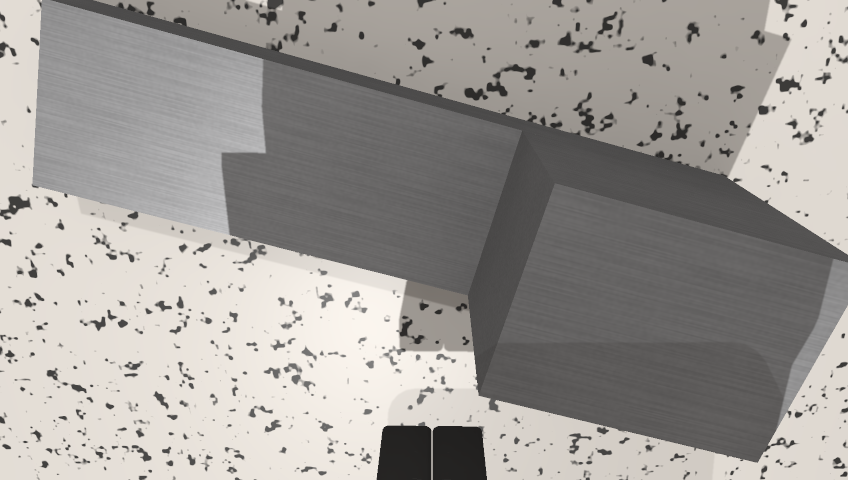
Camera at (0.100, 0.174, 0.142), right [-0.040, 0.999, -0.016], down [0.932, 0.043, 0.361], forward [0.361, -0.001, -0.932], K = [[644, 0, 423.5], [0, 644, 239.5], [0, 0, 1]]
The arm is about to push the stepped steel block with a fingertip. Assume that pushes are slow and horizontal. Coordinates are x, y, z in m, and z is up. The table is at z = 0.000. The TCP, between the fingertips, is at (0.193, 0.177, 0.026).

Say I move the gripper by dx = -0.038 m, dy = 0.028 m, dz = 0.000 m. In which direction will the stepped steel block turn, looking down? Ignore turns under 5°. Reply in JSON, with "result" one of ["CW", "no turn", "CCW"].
{"result": "CCW"}
